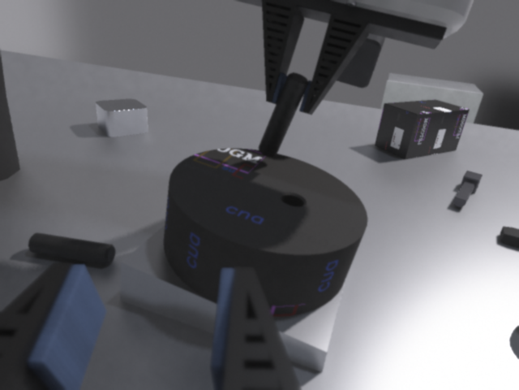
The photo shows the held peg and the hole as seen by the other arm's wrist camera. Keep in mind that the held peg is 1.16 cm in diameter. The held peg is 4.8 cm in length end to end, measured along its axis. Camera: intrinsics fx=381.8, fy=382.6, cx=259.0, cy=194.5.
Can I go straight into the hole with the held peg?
No. Tilt the held peg's tail end 10 deg left and 5 deg to the far side, pivoting on its tip. Shift the held peg 19.9 mm right and 36.6 mm to the near side. Then slide it straight in.
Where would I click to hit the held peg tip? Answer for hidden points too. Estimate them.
[266, 152]
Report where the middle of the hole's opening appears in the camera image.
[292, 199]
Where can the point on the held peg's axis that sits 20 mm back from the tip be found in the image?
[279, 122]
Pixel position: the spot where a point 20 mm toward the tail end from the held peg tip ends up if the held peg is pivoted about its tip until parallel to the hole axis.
[274, 119]
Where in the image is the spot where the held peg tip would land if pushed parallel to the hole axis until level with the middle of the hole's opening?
[264, 161]
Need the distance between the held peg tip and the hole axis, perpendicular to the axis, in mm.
41.7
